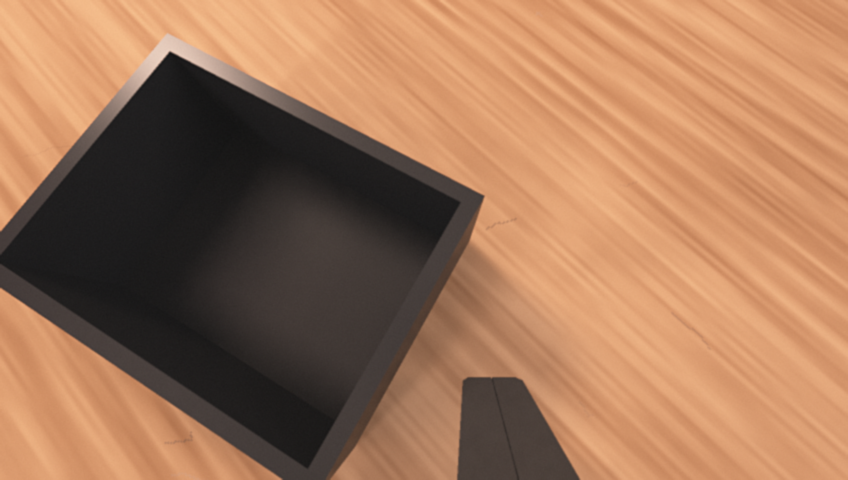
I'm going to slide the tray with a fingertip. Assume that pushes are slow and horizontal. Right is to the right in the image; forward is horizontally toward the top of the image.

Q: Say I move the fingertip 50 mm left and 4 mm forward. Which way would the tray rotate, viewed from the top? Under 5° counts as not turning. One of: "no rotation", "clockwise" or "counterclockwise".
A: clockwise
